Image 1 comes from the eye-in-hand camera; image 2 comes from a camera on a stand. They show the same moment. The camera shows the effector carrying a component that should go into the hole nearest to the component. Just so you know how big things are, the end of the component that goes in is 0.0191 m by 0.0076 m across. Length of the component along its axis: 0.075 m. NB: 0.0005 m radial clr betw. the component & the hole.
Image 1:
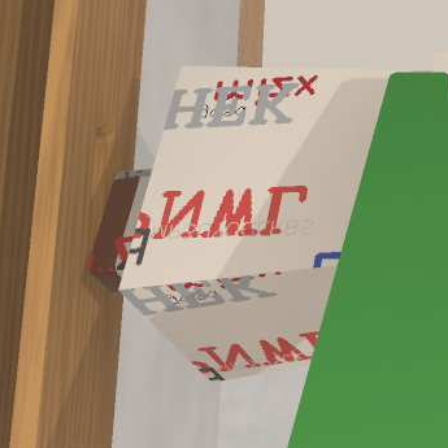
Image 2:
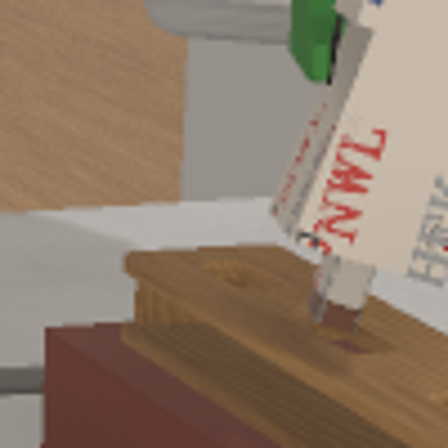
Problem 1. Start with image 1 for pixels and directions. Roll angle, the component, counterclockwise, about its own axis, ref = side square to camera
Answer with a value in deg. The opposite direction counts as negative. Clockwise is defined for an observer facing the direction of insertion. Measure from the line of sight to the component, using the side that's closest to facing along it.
-34
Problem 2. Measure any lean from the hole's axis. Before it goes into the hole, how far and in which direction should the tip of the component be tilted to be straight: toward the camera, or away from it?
16° toward the camera
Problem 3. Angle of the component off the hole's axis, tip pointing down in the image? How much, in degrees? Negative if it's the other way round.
5
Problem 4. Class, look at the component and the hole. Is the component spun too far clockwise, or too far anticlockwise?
clockwise
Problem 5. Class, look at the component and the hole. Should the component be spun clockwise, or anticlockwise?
anticlockwise
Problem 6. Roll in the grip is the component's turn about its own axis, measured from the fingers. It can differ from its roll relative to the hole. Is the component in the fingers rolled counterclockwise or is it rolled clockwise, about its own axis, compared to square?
counterclockwise
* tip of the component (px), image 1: (113, 231)
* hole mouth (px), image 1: (101, 190)
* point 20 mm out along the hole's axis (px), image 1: (229, 191)
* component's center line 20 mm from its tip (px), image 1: (229, 222)
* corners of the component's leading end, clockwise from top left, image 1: (116, 171), (137, 196), (110, 292), (86, 269)
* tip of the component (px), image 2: (329, 320)
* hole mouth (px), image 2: (351, 337)
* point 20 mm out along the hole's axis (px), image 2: (357, 234)
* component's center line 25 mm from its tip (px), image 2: (370, 196)
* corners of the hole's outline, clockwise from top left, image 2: (308, 325), (348, 322), (395, 349), (355, 352)
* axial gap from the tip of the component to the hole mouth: 1.8 mm
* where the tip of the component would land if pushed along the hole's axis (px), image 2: (328, 329)
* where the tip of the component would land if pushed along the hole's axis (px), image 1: (101, 231)
